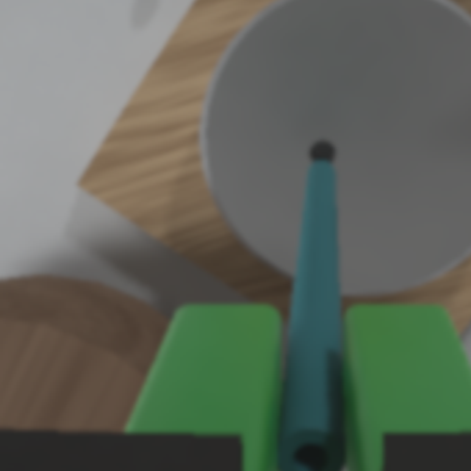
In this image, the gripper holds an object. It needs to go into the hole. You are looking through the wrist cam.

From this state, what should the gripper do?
It's lined up and straight, so slide it straight in.
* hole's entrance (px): (322, 153)
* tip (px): (321, 174)
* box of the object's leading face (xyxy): [307, 160, 336, 188]
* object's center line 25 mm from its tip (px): (320, 199)
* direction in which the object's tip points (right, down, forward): [-0.01, -0.27, 0.96]
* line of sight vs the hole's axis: 10°
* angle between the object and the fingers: 2°
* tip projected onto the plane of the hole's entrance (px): (322, 153)
